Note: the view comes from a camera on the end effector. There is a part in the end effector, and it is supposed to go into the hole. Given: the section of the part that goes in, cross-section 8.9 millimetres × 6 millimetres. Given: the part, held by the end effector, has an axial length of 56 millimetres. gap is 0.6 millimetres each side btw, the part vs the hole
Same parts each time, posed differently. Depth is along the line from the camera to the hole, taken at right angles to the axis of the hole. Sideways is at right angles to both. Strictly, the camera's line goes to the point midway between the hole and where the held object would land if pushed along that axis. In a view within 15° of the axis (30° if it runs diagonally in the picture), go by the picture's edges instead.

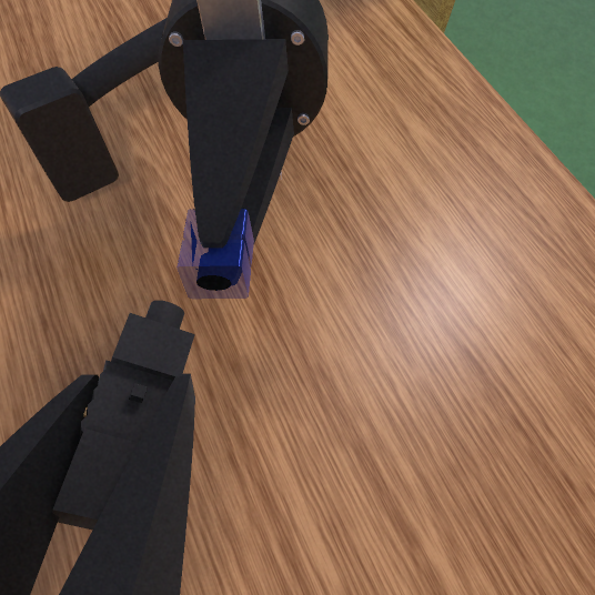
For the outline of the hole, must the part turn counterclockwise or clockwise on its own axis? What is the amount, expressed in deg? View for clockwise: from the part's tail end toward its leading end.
counterclockwise, 25 degrees

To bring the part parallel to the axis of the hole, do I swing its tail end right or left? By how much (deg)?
right, 7 degrees

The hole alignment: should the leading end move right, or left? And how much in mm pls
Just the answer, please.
right, 10.9 mm

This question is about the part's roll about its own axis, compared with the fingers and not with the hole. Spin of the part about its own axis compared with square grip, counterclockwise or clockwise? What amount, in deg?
clockwise, 25 degrees

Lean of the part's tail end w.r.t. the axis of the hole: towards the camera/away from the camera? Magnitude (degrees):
away, 3 degrees

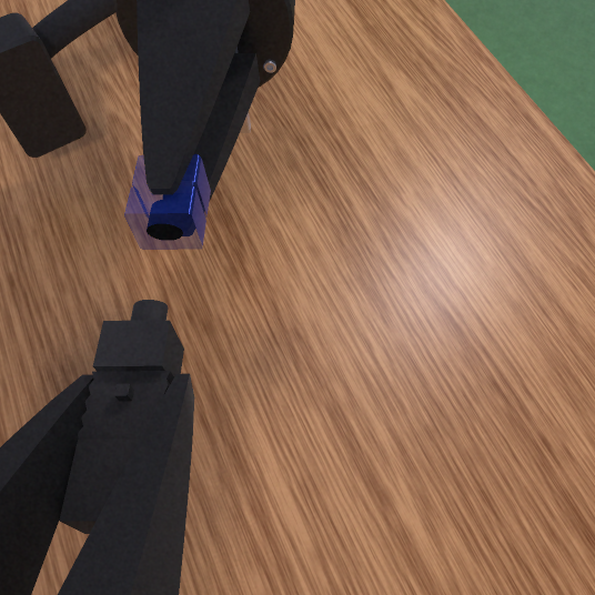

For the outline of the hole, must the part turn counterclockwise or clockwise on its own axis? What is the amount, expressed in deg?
0 degrees

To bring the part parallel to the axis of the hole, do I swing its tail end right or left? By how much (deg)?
0 degrees

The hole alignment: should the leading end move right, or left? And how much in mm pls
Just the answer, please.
0.0 mm

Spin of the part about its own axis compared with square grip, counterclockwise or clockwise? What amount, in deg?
0 degrees

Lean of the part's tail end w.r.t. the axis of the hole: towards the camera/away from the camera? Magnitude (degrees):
0 degrees

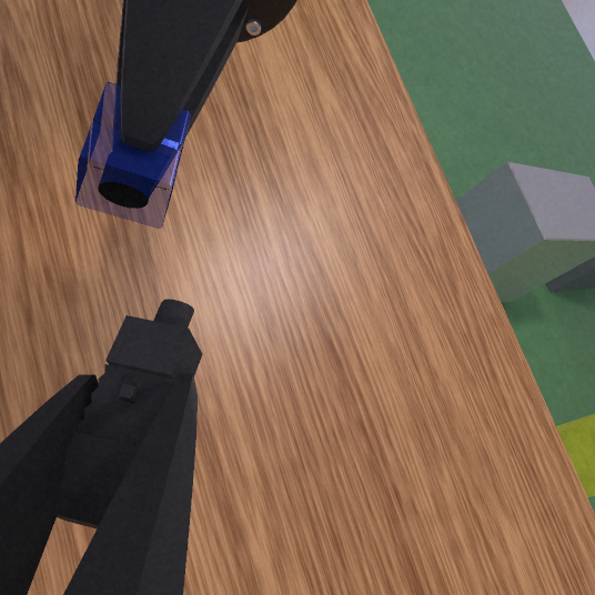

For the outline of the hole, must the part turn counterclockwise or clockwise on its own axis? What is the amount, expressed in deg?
clockwise, 25 degrees

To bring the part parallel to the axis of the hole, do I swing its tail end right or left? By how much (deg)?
right, 9 degrees

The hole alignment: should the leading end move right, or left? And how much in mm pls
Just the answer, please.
left, 17.4 mm

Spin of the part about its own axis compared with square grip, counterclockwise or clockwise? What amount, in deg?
0 degrees

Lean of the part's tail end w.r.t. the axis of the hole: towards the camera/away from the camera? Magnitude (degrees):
away, 6 degrees

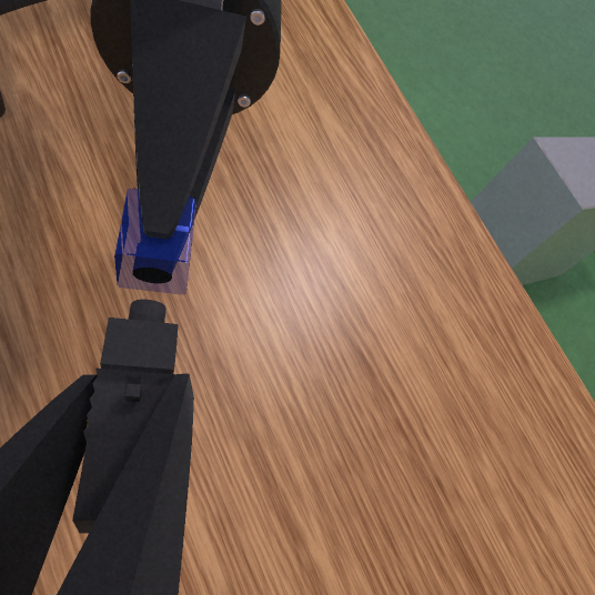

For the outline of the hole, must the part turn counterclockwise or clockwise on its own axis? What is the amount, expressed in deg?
0 degrees

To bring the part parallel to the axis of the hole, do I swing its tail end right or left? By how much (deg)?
0 degrees

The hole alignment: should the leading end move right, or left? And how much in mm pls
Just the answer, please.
left, 0.2 mm

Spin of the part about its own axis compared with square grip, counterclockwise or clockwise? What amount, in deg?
clockwise, 16 degrees

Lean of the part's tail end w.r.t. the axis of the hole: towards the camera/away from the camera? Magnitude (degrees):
0 degrees

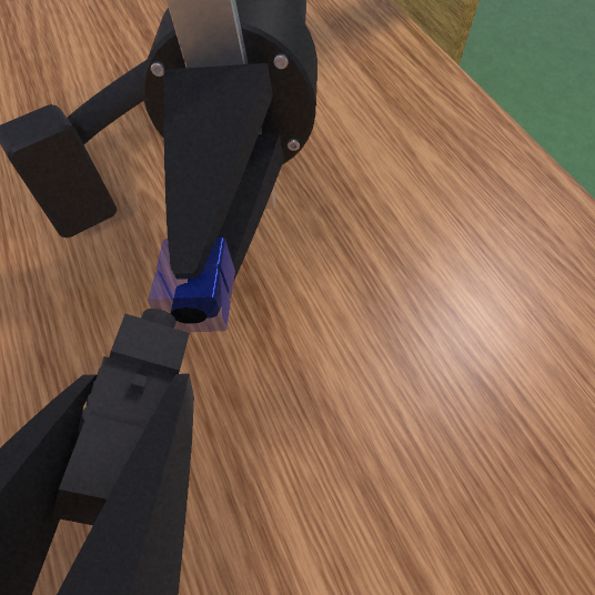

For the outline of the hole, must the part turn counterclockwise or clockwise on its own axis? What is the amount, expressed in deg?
counterclockwise, 29 degrees

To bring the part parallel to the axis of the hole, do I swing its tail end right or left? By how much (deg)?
right, 3 degrees

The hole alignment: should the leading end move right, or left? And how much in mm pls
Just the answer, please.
right, 7.3 mm

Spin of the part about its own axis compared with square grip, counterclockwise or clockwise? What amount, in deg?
clockwise, 25 degrees

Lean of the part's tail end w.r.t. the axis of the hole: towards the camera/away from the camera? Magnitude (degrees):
towards, 8 degrees

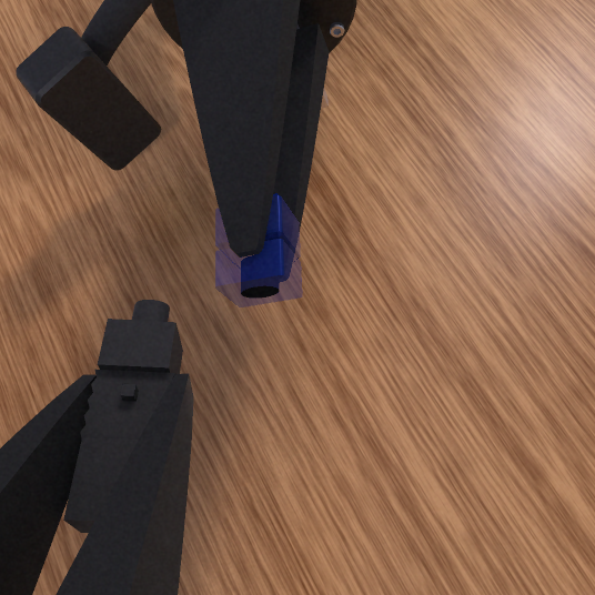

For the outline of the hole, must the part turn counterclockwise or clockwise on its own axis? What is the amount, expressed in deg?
counterclockwise, 22 degrees

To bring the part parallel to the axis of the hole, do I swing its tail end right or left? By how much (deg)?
right, 6 degrees

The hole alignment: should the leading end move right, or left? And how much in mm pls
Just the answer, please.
right, 26.9 mm

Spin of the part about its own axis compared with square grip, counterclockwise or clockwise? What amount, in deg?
clockwise, 7 degrees

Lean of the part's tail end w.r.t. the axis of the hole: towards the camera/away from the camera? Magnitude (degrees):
towards, 10 degrees

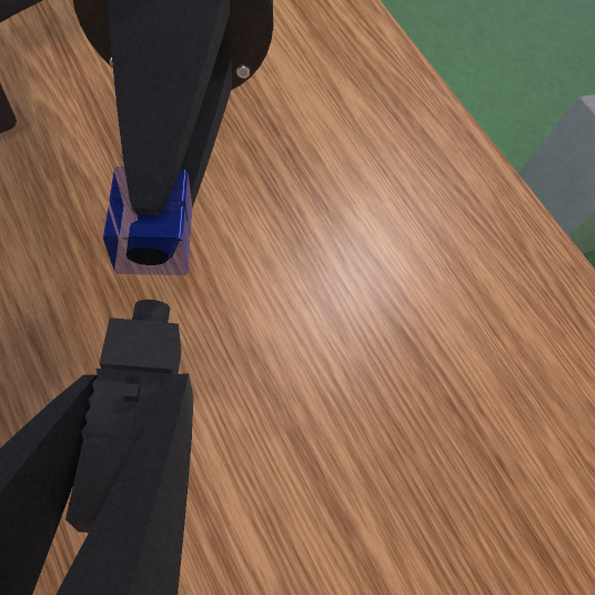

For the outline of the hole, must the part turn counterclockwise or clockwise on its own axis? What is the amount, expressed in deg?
counterclockwise, 3 degrees

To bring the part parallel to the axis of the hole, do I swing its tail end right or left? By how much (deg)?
right, 4 degrees

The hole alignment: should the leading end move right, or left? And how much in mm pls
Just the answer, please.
left, 2.6 mm

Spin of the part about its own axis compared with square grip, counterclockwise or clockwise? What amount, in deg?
clockwise, 11 degrees

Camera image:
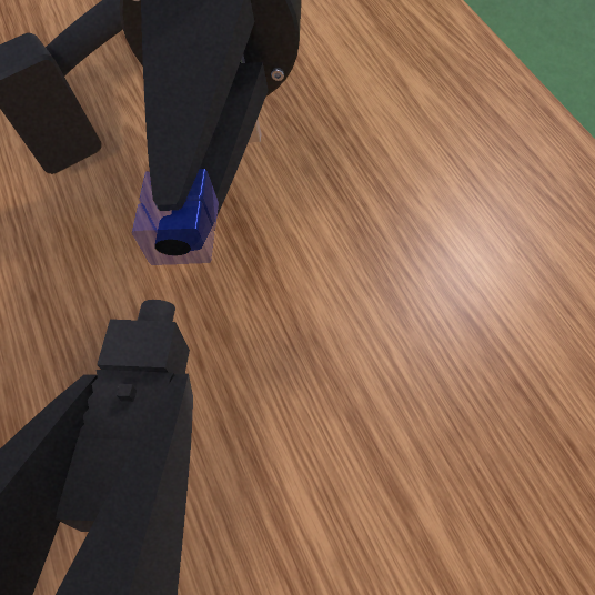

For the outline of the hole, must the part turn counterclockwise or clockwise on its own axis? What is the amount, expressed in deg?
counterclockwise, 3 degrees

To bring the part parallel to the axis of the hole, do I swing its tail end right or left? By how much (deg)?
right, 3 degrees

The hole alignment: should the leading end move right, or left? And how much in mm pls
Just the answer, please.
right, 1.0 mm

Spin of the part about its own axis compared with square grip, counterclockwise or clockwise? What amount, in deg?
0 degrees

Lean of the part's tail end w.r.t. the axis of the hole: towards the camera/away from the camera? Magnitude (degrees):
away, 1 degree
